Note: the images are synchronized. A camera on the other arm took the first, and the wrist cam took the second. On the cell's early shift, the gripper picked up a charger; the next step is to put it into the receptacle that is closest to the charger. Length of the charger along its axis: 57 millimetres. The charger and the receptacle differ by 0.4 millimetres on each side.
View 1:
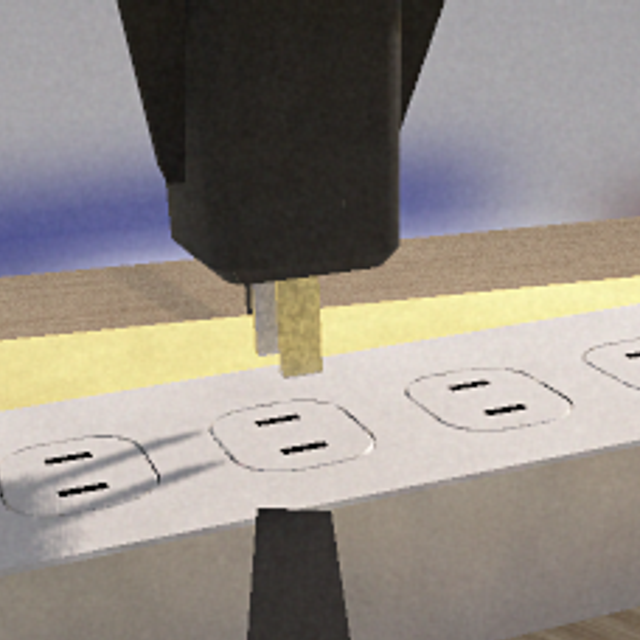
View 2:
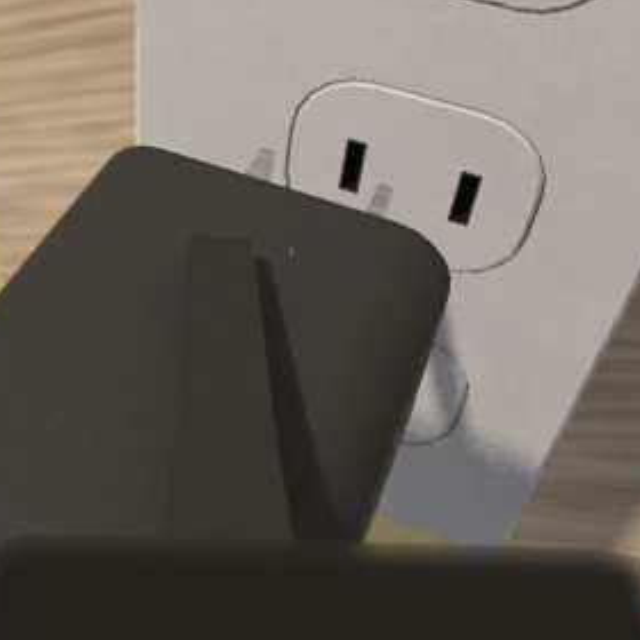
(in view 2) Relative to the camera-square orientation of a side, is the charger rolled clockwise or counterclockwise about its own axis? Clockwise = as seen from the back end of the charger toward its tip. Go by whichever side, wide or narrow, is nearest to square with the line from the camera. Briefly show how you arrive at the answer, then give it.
Across its tip, its midline runs from [260, 169] to [389, 209]
Square to the camera, that would run from [263, 156] to [383, 222]
So it's rolled about 15° counterclockwise
=> Counterclockwise
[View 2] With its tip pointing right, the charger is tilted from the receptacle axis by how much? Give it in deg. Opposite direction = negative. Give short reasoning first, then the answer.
Tip at [323, 189]
30 mm back along its center line: [210, 391]
If it were straight, that would be at [216, 396]
The difference has a component of 7.4 px left
At about 11.8 px/mm, that's 7.4 / 11.8 = 0.6 mm
Its back end leans asin(0.6 / 30) = 1° that way, so its tip points right
=> 1
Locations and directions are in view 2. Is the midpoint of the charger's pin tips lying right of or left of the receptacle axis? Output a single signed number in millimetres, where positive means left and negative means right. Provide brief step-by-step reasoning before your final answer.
Tip at [323, 189], receptacle at [407, 182]
Gap along the axis ≈ 8.3 mm
Pushed straight in, it lands at [346, 144]
Its miss has a component of 71.7 px left
Scale that way ≈ 9.17 px/mm
Offset = 71.7 / 9.17 = 7.8 mm
=> 7.8
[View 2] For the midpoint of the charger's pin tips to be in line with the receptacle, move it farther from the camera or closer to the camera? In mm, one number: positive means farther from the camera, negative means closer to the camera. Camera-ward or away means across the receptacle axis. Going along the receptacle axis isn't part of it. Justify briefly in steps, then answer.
View 2: tip at [323, 189], receptacle at [407, 182]
View 1: tip at [287, 364], receptacle at [290, 433]
Let g be the gap along the axis, d the offset away from view 2's camera, and s the offset to the right in view 2
s ≈ -7.8 mm
In view 2 it looks 3.8 mm out along the axis: 0.62 g + 0.78 d + 0.04 s = 3.8
In view 1 it looks 10.6 mm out along the axis: 0.93 g - 0.05 d - 0.36 s = 10.6
Solving: g = 8.3 mm, d = -1.3 mm
=> 1.3
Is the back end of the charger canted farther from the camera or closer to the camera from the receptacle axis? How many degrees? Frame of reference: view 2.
Closer, 1°
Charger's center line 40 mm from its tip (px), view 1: [272, 75]
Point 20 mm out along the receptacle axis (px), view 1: [282, 302]
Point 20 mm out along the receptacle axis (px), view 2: [356, 303]
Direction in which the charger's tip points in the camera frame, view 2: [0.38, -0.65, 0.66]
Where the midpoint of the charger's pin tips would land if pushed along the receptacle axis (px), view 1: [291, 415]
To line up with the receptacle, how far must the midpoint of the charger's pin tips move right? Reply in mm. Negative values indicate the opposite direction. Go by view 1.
-0.3
